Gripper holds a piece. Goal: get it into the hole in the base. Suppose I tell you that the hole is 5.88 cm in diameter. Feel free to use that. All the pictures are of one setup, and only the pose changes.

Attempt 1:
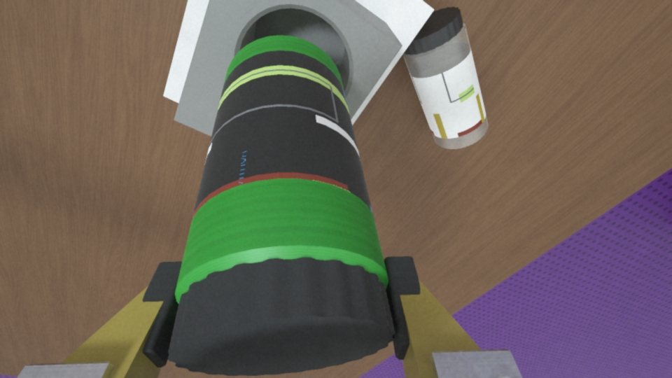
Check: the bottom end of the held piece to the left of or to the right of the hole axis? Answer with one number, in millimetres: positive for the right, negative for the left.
-2.2
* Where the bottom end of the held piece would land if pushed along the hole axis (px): (288, 80)

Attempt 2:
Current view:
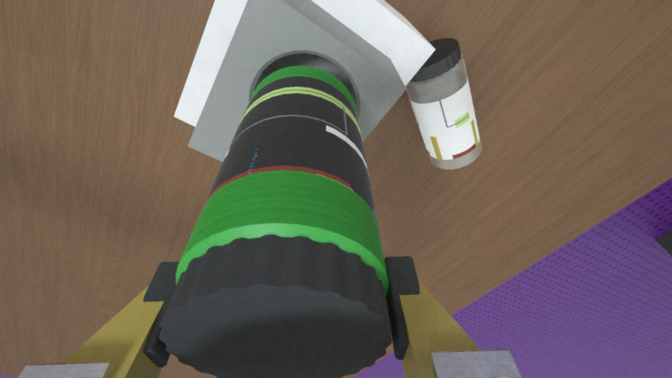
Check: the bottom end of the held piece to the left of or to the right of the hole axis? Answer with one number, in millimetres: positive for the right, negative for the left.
-0.2
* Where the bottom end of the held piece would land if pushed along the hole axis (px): (304, 108)

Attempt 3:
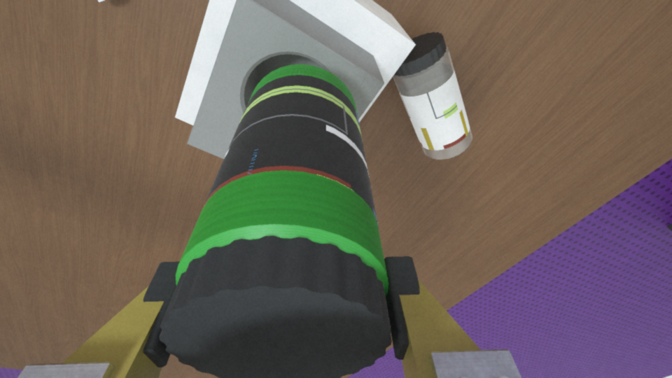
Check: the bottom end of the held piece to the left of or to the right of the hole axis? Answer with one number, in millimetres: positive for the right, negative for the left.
+7.5
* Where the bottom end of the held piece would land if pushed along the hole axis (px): (305, 96)

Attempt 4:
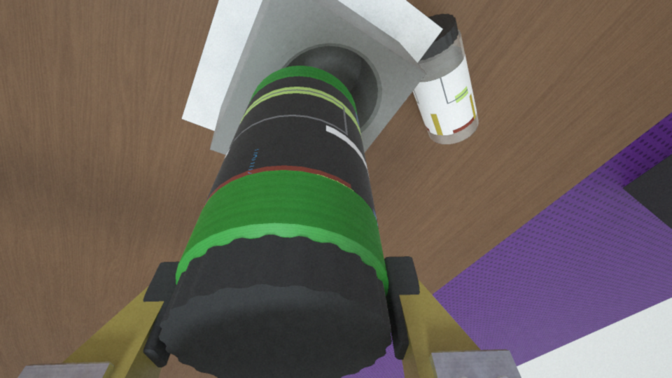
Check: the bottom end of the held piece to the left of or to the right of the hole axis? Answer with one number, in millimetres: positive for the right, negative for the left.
-15.3
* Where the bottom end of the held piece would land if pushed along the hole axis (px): (302, 106)
